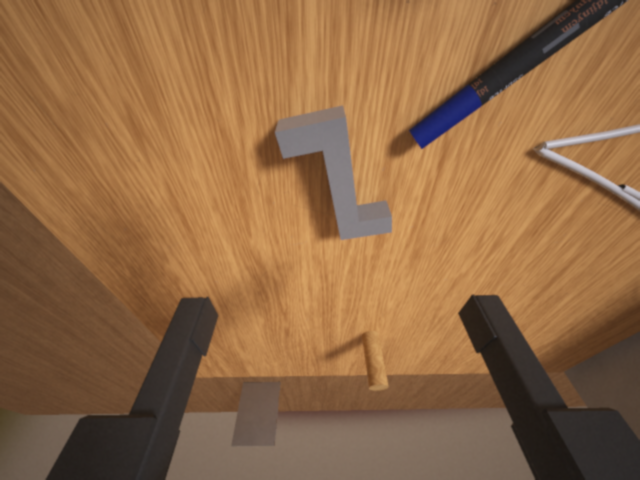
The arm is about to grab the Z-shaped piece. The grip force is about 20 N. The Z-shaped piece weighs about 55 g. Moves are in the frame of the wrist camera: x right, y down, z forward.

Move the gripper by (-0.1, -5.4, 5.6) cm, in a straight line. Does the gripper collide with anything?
No

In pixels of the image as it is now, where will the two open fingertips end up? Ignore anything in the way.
(248, 201) and (413, 200)

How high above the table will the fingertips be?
4.4 cm

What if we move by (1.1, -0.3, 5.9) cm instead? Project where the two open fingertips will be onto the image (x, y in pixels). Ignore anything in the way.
(268, 278) and (430, 277)

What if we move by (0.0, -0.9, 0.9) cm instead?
(221, 282) and (453, 281)
